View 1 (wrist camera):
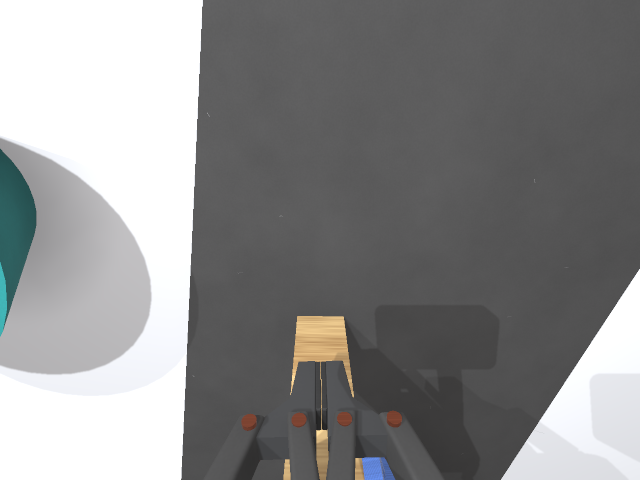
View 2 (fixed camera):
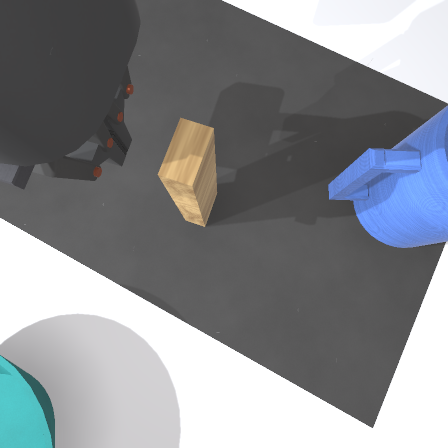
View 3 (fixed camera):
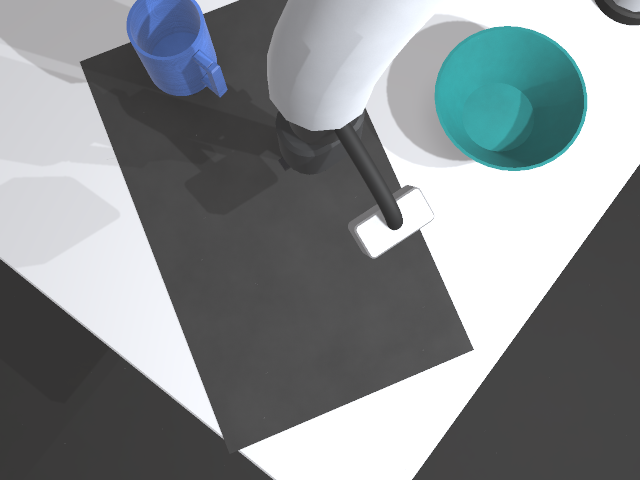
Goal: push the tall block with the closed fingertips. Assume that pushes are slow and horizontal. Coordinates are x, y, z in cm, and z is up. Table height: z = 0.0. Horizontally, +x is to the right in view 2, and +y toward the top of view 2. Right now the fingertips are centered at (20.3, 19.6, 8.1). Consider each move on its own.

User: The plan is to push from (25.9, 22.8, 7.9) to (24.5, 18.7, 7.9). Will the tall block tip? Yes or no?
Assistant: Yes

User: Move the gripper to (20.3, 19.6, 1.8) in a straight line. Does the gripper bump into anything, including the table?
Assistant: No
